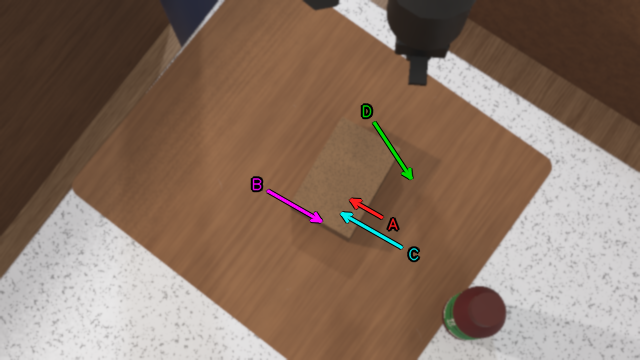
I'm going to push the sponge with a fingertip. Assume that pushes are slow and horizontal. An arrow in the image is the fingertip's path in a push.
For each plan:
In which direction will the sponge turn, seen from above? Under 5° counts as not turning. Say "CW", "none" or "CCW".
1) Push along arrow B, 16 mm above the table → CCW
